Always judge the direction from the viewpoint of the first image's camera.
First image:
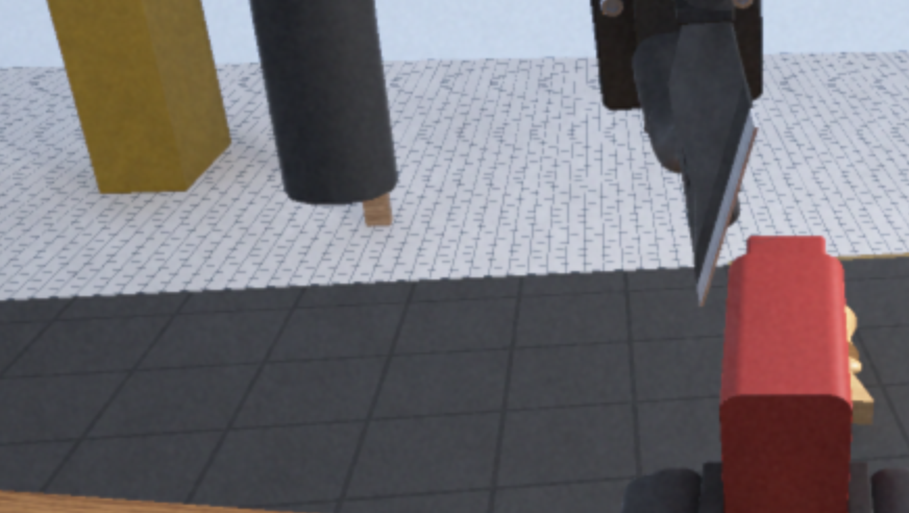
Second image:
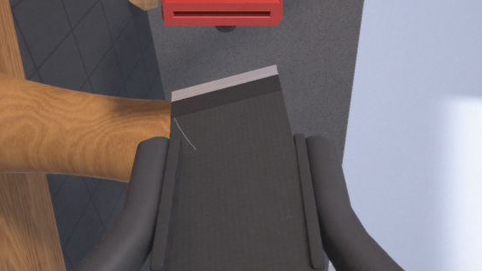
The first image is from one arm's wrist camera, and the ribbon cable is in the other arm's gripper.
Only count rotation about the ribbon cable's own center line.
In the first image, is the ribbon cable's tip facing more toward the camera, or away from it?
toward
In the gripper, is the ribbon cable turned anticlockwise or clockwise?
clockwise
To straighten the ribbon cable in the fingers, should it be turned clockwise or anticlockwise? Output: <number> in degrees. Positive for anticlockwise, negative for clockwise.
15
